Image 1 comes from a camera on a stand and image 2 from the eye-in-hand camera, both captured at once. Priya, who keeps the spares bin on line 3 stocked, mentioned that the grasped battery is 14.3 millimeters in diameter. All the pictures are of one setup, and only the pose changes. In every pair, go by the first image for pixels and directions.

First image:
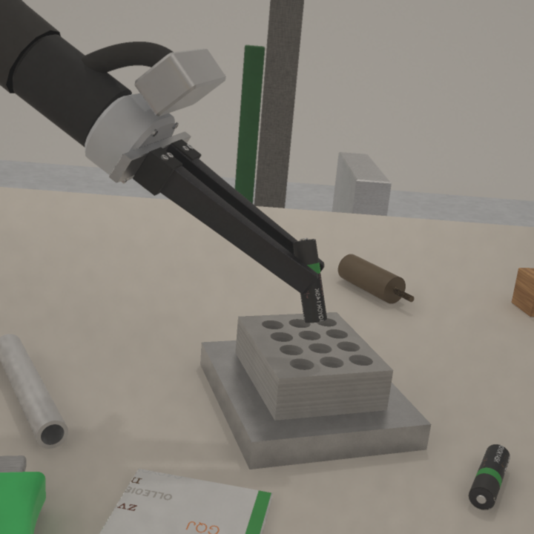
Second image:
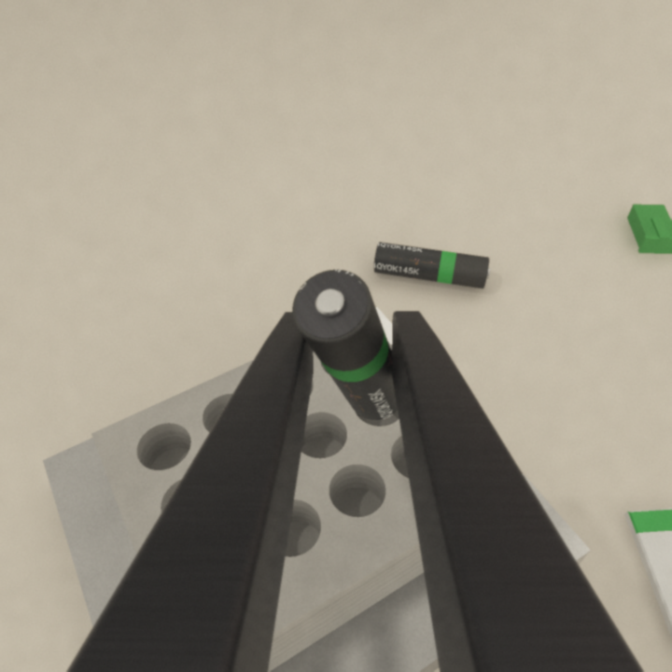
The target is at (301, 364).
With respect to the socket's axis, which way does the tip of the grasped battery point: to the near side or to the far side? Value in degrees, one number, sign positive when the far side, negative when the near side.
-14
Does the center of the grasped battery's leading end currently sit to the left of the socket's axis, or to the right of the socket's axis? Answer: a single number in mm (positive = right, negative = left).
6

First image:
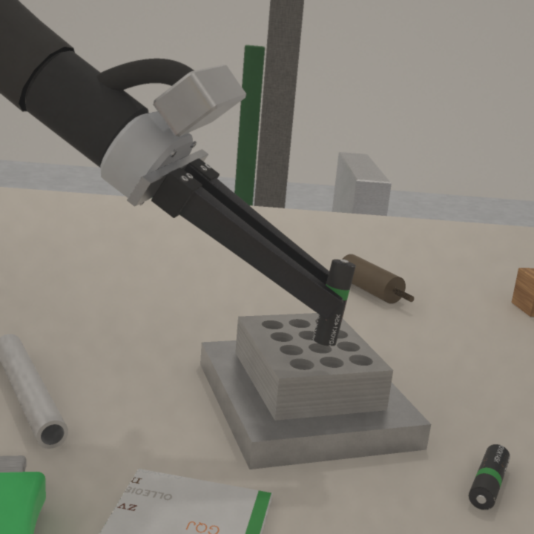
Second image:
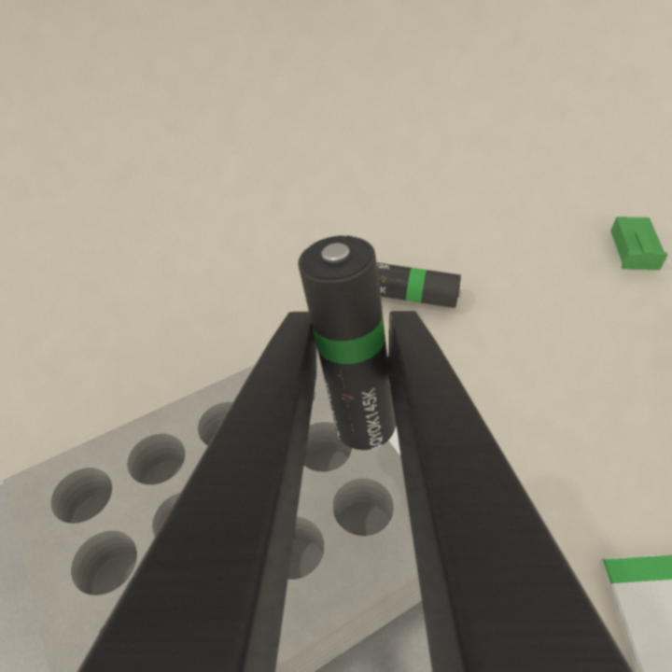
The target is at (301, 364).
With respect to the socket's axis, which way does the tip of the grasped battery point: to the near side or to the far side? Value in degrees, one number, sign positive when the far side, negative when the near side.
-6
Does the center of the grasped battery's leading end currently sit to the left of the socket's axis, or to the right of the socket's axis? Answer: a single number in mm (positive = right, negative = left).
12

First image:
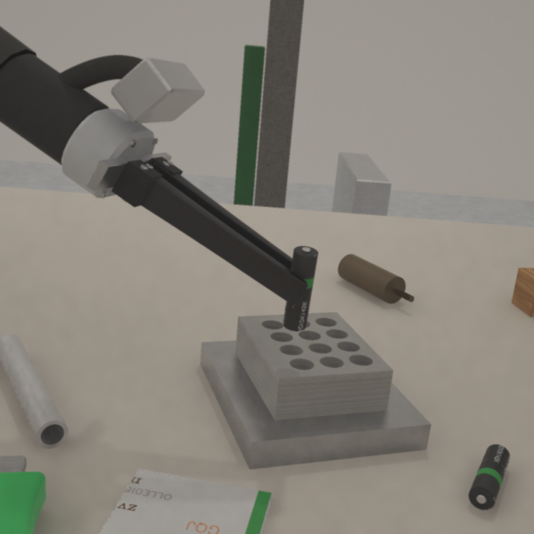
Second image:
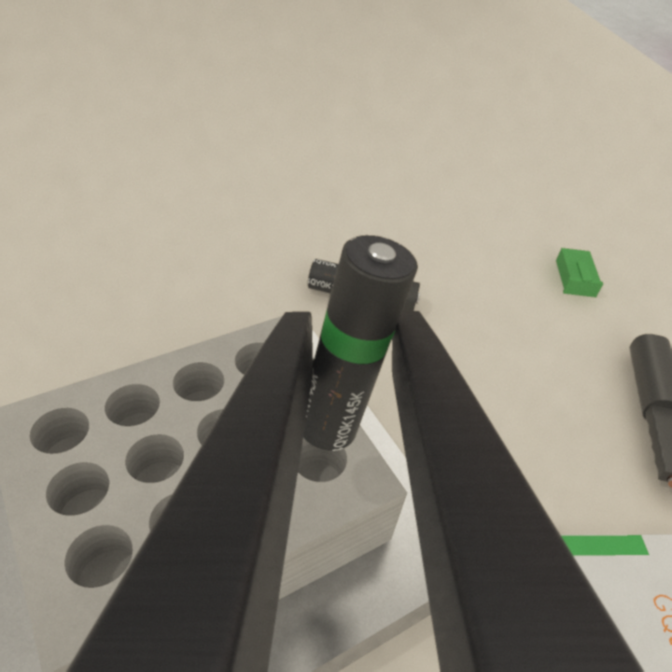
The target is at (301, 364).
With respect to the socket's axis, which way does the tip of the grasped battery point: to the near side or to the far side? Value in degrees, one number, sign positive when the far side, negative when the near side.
7
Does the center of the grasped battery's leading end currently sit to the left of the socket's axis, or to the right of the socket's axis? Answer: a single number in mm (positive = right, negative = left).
-7

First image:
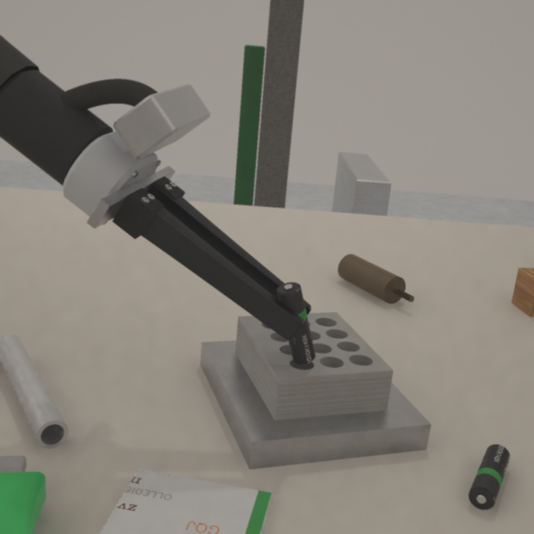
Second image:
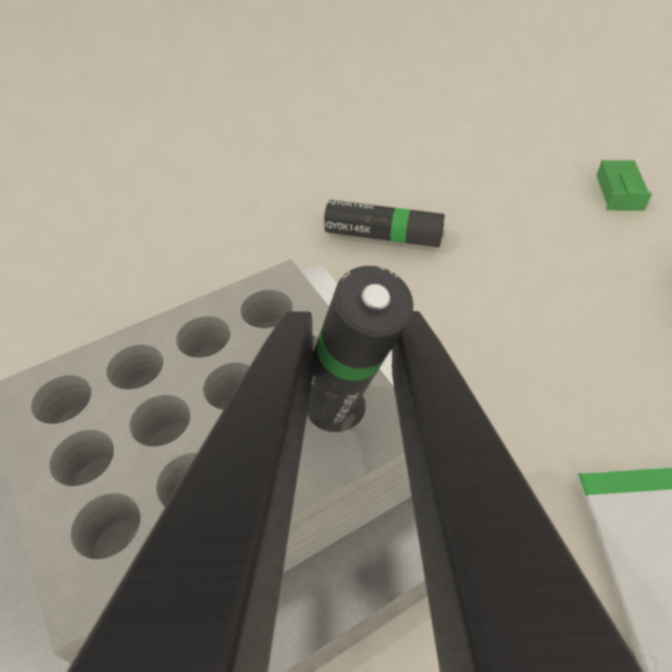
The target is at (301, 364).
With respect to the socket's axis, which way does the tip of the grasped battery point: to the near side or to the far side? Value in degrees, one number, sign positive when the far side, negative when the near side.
10
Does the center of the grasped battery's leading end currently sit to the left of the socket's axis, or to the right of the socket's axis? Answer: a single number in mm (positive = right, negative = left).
1

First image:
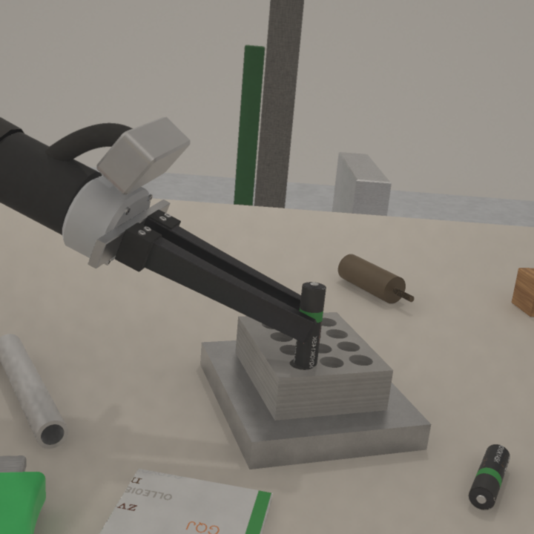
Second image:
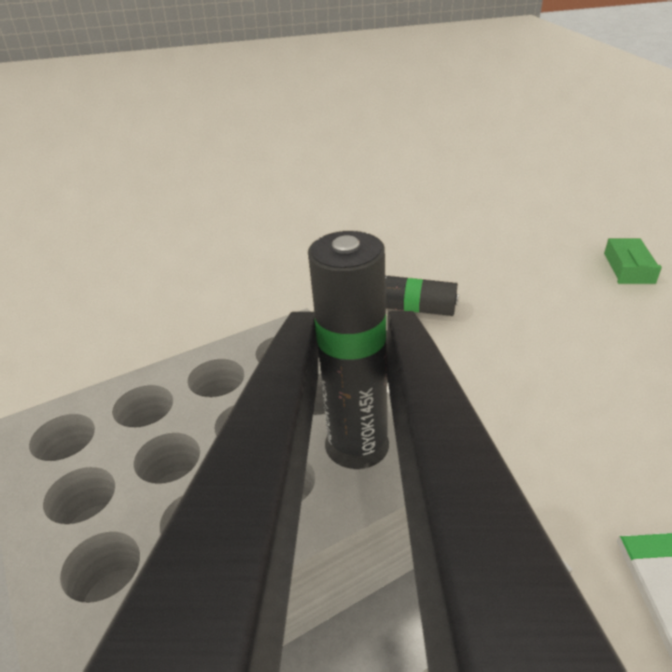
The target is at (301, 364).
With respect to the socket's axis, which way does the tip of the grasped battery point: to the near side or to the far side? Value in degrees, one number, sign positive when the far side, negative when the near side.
-2
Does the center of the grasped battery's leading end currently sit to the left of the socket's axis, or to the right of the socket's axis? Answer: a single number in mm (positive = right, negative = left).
2
